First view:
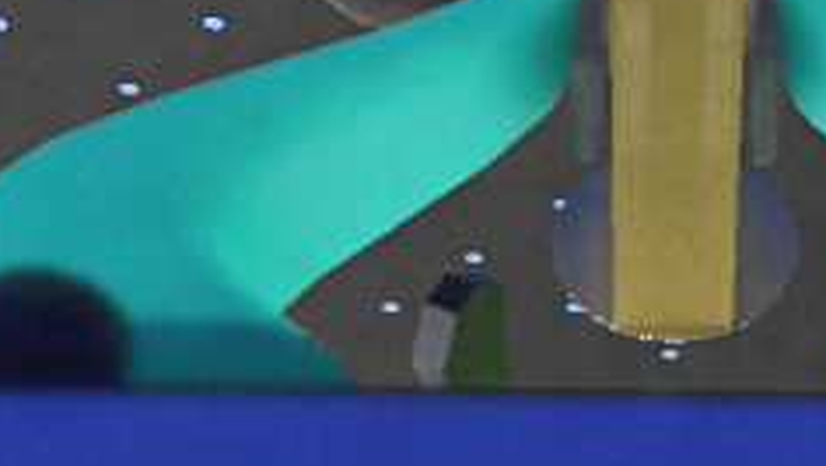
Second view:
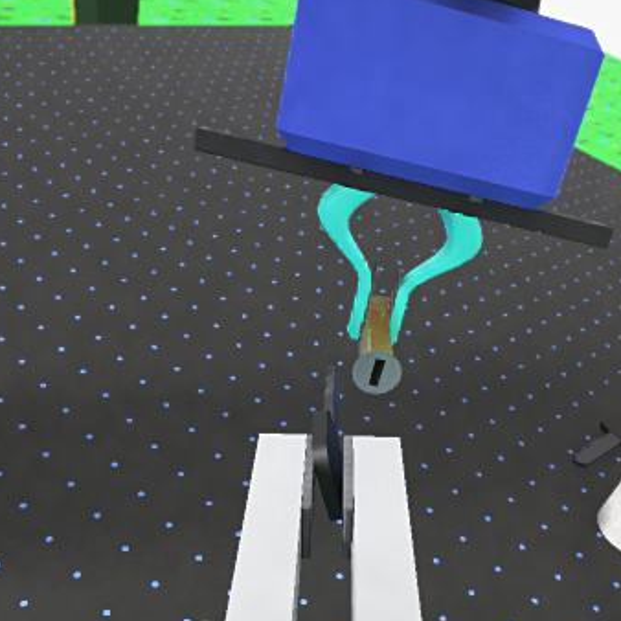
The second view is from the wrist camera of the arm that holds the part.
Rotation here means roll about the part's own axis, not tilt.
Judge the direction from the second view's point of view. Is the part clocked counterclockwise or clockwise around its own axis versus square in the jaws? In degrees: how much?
counterclockwise, 14°

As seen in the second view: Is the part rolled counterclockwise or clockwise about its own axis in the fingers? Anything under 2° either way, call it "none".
counterclockwise

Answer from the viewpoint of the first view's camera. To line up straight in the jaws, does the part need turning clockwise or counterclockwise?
counterclockwise

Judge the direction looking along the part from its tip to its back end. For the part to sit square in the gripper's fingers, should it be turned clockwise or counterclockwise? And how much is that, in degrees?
counterclockwise, 14°
